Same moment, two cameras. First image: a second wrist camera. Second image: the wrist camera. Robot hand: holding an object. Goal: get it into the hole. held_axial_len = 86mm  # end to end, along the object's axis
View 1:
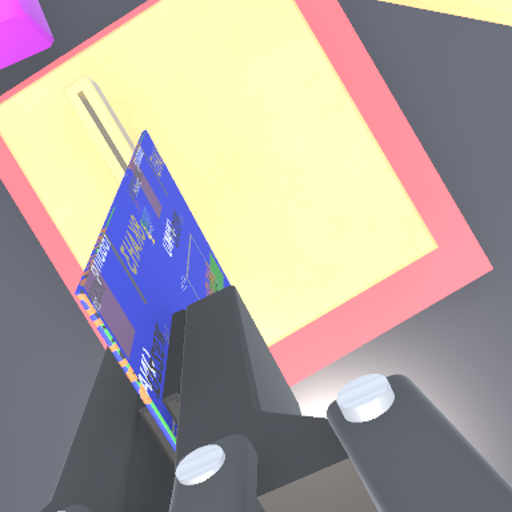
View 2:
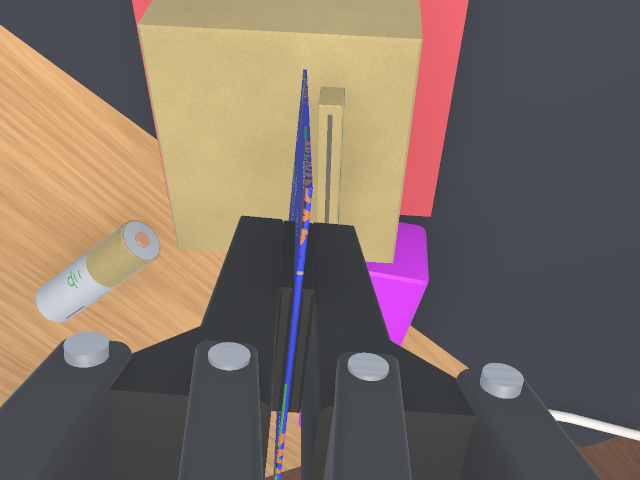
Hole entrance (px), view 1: [142, 196]
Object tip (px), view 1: [207, 247]
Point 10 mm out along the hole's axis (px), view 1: [134, 192]
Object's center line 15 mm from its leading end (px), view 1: [207, 271]
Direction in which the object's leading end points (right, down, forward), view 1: [-0.03, -0.41, 0.91]
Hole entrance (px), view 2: [327, 193]
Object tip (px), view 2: [294, 173]
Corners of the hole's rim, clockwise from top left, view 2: [327, 117], [332, 118], [327, 256], [323, 255]
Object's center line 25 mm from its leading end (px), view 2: [293, 208]
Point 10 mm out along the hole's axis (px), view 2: [325, 215]
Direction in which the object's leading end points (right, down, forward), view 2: [-0.03, -0.41, 0.91]
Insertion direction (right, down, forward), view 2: [0.08, -0.68, 0.73]
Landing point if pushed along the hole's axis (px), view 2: [300, 140]
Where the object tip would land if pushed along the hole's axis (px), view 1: [214, 247]
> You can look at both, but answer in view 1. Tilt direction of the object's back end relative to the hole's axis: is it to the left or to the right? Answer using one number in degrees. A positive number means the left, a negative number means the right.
-5
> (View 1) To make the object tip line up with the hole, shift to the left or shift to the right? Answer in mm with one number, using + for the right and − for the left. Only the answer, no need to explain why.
-16.4
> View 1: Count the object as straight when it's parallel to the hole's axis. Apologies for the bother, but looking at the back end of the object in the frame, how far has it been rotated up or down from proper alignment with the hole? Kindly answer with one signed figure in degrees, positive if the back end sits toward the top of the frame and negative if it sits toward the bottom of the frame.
-19°
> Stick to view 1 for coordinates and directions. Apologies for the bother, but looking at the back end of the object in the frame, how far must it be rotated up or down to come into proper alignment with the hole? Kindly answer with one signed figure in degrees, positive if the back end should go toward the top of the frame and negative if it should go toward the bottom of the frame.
+19°
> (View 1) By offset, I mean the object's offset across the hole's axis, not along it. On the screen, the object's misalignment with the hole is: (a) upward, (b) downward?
(b) downward
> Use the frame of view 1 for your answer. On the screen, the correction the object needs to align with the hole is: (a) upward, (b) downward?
(a) upward
